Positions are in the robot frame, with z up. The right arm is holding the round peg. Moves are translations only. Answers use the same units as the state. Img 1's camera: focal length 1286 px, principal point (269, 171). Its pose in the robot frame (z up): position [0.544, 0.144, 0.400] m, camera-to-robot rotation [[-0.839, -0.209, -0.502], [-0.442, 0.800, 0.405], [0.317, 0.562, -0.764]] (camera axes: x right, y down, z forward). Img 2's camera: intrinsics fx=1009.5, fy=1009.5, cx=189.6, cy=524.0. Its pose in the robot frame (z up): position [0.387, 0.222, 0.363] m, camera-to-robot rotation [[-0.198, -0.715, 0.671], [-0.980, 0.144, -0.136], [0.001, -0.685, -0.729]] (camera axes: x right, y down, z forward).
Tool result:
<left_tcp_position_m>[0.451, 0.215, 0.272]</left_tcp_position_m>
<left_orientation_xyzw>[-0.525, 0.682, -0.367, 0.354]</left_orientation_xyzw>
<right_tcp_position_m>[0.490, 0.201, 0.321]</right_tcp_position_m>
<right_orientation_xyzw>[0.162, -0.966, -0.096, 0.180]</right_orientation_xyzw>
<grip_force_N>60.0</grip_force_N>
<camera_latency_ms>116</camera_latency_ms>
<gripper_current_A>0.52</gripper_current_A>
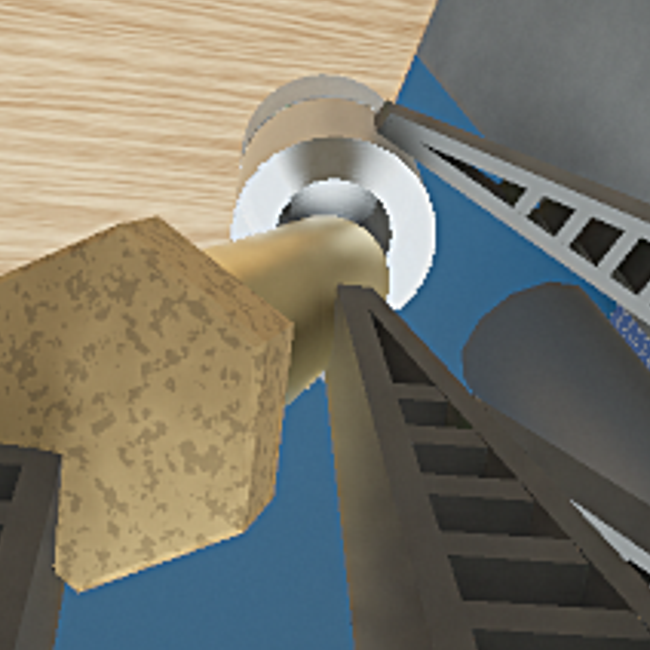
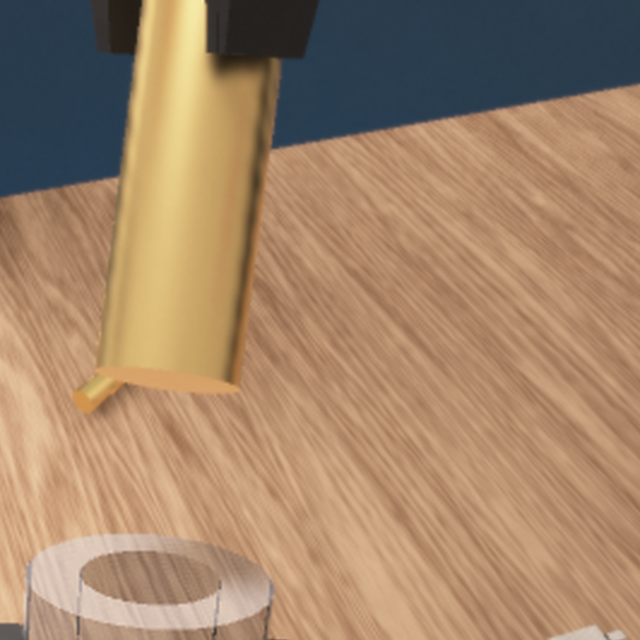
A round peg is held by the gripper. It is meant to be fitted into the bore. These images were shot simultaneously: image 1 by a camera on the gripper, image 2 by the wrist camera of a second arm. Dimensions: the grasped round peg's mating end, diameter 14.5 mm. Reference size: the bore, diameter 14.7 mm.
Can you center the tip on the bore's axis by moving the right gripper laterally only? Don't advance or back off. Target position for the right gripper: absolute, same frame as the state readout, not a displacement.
[0.488, 0.201, 0.322]
